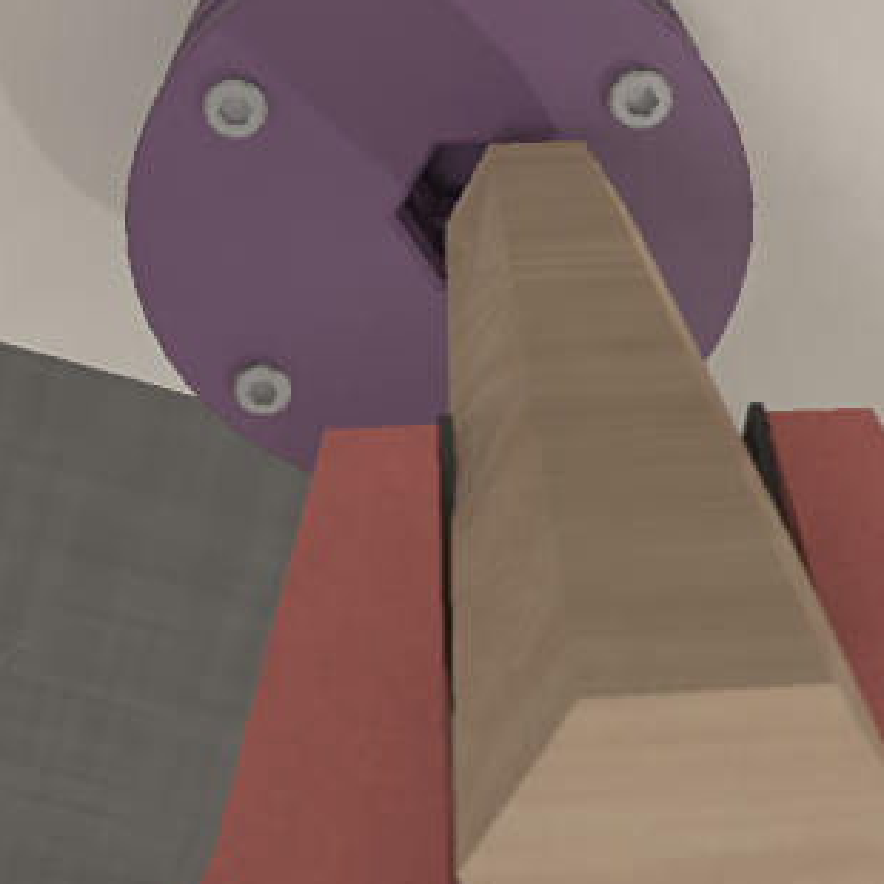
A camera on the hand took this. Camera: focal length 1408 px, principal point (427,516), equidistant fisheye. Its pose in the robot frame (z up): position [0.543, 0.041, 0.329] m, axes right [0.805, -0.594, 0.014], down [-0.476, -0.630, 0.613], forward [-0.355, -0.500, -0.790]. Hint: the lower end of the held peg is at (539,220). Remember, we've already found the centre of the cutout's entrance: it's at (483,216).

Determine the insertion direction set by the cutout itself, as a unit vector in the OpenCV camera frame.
[-0.01, -0.61, 0.79]
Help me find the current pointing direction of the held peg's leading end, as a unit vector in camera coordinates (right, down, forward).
[0.01, -0.45, 0.89]
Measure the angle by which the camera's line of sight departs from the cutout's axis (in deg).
26 degrees
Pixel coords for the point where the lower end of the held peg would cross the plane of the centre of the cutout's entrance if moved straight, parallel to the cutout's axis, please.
(531,179)
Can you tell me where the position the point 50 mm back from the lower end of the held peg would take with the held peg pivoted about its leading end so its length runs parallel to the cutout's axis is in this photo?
(594,521)
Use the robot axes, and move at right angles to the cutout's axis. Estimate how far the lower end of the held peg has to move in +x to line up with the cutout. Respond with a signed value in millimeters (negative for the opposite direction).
-7
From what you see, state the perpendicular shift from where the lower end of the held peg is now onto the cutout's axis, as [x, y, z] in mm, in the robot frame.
[-6.8, -0.6, 0.0]
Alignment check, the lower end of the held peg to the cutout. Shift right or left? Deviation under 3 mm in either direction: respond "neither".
Left
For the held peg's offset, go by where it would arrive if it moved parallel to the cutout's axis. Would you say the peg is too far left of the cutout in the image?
No
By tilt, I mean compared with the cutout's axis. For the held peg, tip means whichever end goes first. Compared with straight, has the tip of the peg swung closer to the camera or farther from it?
farther
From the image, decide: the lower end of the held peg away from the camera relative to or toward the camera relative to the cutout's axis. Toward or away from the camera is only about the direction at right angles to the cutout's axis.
Toward
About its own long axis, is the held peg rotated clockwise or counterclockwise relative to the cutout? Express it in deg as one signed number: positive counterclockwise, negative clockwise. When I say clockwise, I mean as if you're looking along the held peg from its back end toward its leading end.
2
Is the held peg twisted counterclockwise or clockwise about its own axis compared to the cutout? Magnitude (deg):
Counterclockwise, 2 degrees
